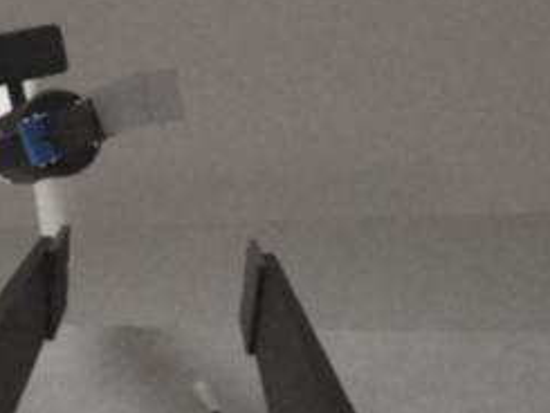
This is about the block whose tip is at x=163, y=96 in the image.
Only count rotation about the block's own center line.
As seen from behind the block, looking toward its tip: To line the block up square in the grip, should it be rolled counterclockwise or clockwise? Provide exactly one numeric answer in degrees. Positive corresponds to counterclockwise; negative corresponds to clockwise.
-11
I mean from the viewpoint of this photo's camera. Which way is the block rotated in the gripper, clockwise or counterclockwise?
Clockwise
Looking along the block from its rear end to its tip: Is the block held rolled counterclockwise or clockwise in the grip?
Counterclockwise
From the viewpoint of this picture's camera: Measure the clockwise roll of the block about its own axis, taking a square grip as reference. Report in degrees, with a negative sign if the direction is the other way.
+11
